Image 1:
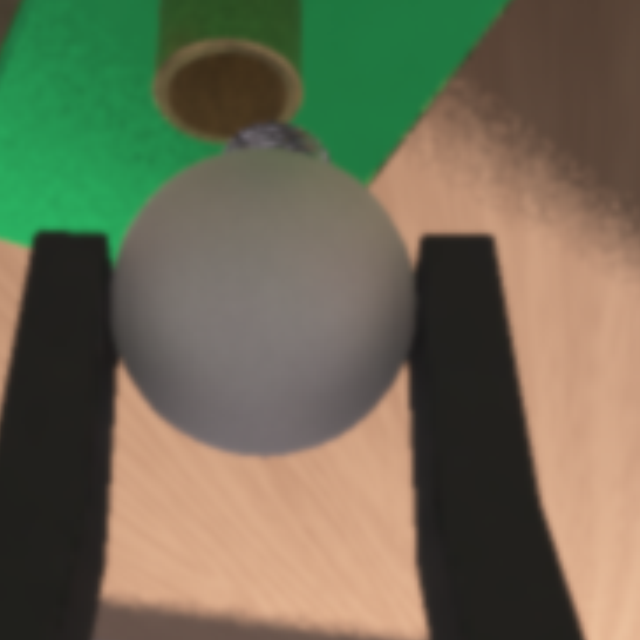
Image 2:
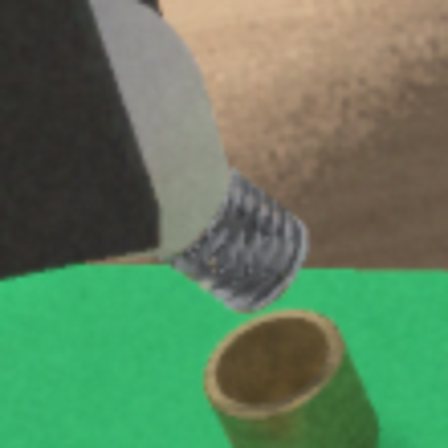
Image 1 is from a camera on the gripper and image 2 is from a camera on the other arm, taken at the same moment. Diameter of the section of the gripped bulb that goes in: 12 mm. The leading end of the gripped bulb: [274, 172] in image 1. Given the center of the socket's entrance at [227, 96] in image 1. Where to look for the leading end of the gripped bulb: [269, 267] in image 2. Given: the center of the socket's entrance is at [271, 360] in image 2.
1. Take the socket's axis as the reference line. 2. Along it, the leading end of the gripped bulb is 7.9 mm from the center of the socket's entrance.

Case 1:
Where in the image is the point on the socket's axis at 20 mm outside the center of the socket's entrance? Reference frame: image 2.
[206, 220]
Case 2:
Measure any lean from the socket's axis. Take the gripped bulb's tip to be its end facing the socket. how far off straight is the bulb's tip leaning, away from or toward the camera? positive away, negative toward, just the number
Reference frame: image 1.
+25.0°
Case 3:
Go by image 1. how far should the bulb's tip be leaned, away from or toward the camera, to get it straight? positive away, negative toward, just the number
-25.0°
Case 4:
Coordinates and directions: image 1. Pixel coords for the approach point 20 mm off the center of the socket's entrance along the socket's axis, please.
[221, 249]
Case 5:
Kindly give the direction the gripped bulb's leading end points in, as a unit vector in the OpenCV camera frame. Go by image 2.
[0.69, 0.52, 0.50]
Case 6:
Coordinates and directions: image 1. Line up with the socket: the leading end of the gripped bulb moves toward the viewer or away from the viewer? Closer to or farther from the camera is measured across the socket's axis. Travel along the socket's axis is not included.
Toward
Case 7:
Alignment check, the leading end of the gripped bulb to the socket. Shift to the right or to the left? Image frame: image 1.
Left
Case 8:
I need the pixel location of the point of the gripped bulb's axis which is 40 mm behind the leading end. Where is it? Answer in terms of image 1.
[256, 378]
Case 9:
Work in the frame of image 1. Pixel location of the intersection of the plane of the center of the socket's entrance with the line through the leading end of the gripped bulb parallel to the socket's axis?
[275, 114]
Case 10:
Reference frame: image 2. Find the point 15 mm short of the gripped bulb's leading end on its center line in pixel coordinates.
[166, 190]
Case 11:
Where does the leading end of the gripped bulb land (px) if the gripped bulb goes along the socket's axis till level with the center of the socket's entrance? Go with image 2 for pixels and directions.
[294, 321]
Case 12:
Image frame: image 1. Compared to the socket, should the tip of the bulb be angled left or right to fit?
Left.
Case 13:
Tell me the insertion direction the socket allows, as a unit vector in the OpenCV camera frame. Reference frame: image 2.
[0.32, 0.73, 0.61]
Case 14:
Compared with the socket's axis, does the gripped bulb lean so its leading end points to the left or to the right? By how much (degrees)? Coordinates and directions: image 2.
Right, 24.6°
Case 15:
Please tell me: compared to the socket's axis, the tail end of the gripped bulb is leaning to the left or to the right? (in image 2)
Left
